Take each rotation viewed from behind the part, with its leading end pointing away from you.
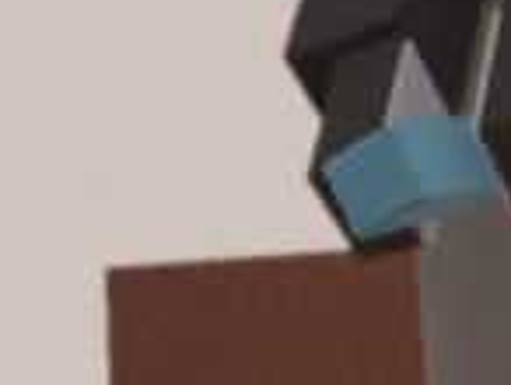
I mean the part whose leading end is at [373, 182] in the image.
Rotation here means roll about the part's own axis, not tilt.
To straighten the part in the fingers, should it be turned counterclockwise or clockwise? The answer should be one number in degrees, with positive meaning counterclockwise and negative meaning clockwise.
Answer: 15
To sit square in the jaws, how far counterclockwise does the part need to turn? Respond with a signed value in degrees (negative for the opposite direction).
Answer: 15
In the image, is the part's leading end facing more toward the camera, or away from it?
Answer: toward
